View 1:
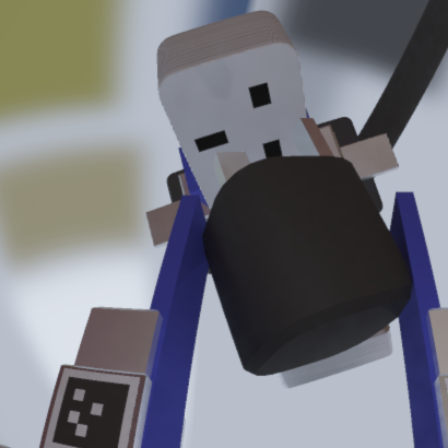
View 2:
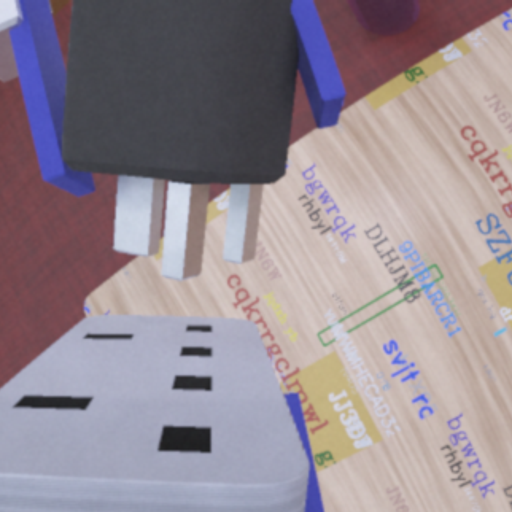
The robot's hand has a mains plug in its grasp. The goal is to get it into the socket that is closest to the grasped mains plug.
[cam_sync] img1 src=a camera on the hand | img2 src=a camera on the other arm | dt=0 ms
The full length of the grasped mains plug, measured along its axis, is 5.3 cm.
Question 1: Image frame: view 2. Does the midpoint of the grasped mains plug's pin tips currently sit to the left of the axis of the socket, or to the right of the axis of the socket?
Right

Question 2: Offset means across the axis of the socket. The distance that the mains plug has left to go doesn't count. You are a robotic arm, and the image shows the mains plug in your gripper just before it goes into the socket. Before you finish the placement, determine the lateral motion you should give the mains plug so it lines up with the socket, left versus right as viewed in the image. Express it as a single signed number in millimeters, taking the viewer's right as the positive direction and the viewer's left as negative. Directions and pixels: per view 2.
-4 mm

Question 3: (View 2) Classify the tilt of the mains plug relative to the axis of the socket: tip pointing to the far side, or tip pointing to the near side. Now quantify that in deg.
Far side, 7.5°

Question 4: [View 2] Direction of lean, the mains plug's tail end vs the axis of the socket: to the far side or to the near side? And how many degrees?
Near side, 7.5°

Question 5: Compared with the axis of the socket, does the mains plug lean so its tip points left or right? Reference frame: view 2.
Left

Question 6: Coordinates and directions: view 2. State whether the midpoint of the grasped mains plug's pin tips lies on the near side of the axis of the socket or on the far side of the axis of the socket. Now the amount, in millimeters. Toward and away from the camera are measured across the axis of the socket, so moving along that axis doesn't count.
Far side, 3 mm

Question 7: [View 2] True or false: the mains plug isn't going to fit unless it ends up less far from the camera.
True

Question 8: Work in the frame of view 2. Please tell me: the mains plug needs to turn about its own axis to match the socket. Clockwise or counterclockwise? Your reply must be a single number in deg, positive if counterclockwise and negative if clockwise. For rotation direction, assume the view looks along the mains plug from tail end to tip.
27.8
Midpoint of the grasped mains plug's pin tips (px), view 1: [255, 155]
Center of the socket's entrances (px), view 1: [235, 133]
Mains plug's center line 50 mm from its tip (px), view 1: [329, 330]
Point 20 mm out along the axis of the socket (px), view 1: [249, 182]
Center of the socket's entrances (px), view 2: [147, 337]
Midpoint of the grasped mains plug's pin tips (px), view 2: [168, 259]
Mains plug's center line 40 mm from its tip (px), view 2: [186, 49]
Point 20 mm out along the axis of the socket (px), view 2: [149, 231]
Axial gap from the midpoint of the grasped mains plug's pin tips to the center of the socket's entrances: 15 mm
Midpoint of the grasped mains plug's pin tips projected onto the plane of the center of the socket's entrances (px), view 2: [167, 334]
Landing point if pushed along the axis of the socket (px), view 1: [244, 121]

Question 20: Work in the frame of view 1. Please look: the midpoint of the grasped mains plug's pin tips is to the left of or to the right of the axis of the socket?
Right

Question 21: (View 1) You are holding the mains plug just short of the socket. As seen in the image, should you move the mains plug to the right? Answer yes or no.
No
